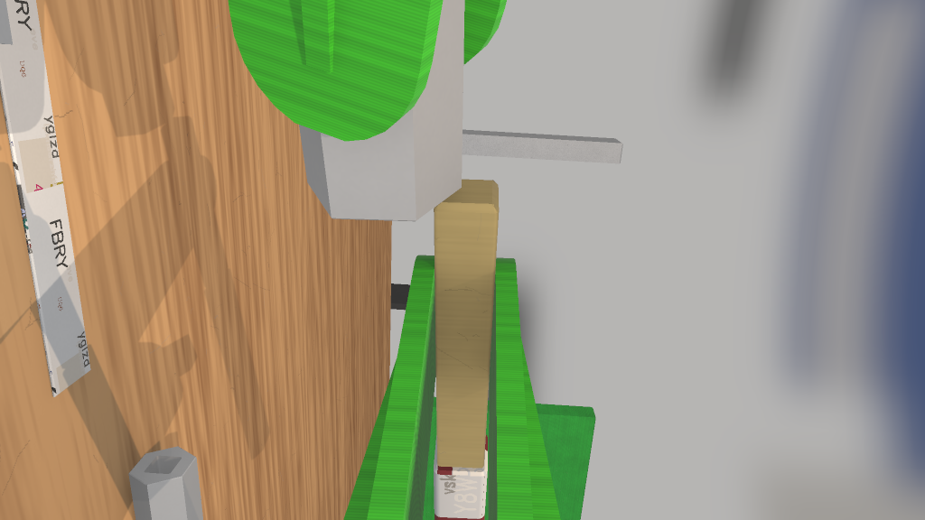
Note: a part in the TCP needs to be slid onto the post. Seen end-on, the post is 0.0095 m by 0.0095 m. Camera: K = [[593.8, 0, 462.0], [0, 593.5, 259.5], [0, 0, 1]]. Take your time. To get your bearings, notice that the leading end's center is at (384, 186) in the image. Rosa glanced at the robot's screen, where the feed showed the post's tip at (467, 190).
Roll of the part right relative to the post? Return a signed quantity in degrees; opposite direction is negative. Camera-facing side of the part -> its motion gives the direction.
0.2
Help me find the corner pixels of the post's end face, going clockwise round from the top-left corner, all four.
(442, 177), (493, 179), (493, 204), (439, 202)
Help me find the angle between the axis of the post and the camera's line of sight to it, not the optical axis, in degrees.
61.8
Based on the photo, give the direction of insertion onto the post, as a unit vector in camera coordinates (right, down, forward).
[-0.02, 0.82, 0.57]
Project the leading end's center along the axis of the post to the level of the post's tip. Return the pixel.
(384, 190)
